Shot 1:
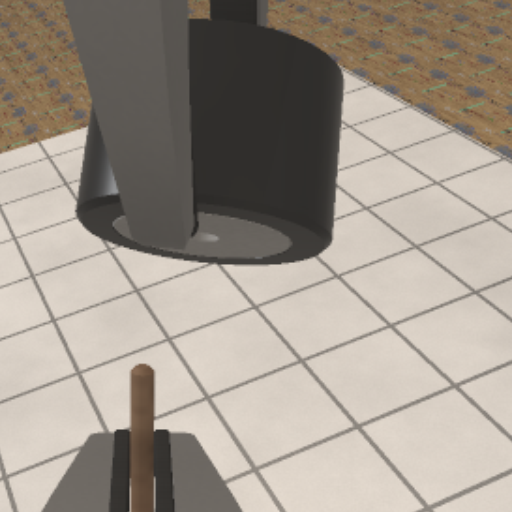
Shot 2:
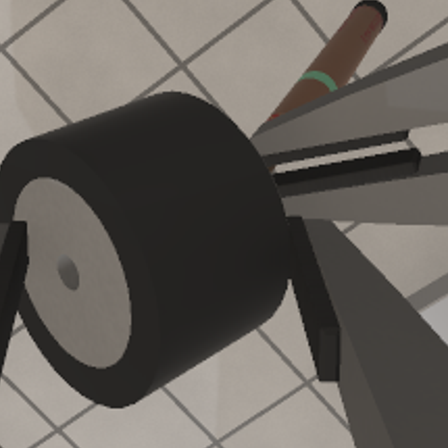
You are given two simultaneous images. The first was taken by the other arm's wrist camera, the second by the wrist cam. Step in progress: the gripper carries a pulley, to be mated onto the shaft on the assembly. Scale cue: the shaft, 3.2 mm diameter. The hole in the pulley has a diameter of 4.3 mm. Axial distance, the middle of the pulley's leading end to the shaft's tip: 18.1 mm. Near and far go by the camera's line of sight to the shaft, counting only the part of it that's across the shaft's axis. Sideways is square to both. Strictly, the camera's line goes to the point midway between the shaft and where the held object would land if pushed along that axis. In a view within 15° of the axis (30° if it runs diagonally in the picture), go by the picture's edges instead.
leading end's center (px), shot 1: [201, 236]
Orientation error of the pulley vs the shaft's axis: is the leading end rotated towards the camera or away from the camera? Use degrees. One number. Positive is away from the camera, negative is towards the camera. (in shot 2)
-16
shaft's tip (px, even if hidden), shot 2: [237, 203]
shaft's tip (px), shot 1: [142, 366]
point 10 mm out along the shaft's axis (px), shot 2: [215, 234]
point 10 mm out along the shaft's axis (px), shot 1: [143, 292]
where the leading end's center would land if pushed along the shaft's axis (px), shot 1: [198, 375]
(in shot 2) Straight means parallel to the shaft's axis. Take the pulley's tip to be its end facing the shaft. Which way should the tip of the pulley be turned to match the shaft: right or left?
Left
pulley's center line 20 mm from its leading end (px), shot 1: [218, 87]
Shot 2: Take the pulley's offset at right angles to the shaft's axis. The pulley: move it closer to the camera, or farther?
Farther
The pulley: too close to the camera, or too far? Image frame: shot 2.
Too close
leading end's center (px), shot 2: [201, 208]
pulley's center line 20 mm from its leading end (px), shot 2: [76, 268]
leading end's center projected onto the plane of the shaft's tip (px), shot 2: [243, 154]
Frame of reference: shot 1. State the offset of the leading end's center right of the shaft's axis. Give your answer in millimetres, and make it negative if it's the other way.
7.3
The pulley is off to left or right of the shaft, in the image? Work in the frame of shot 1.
Right
